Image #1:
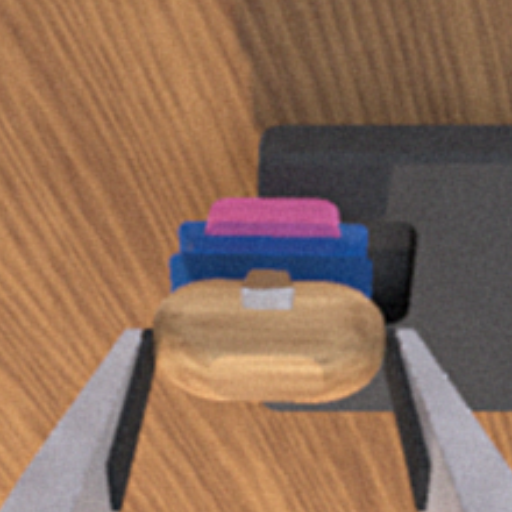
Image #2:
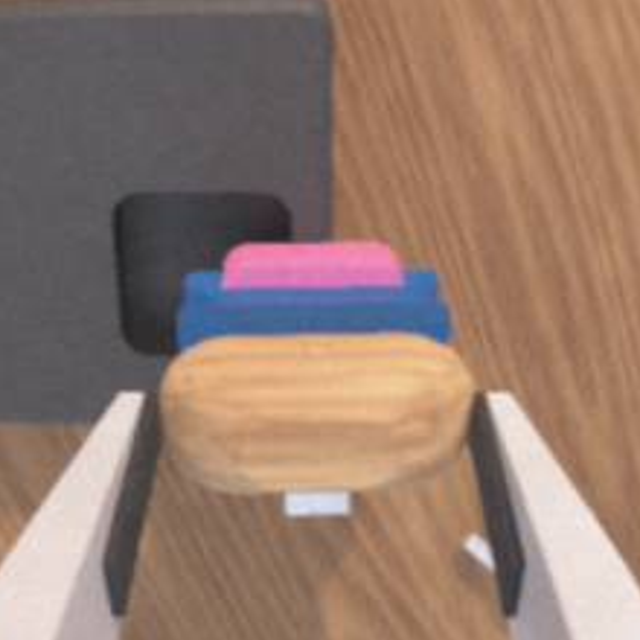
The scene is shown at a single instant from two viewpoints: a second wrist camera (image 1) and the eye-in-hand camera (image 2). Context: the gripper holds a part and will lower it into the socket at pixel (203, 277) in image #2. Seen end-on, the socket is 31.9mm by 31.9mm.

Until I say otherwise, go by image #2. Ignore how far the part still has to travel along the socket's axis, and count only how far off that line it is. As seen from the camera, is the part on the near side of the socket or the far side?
far
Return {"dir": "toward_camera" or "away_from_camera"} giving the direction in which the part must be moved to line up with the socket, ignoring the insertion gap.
{"dir": "toward_camera"}
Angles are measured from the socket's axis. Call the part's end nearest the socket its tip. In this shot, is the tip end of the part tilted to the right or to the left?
It's tilted to the left.
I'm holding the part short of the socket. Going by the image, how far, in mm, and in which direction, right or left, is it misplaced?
20 mm, right
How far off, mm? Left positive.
-20 mm
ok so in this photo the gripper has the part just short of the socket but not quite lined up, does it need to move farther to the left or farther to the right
farther to the left
